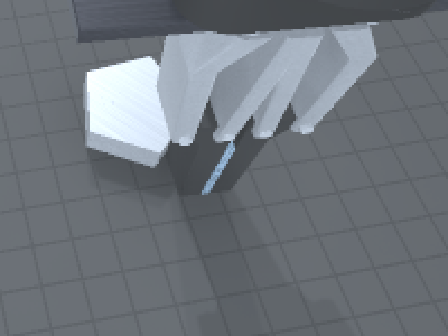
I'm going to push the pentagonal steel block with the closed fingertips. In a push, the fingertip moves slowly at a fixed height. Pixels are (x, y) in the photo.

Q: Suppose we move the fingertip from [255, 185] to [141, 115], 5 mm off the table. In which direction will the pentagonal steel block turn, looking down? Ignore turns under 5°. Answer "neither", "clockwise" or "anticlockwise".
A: neither
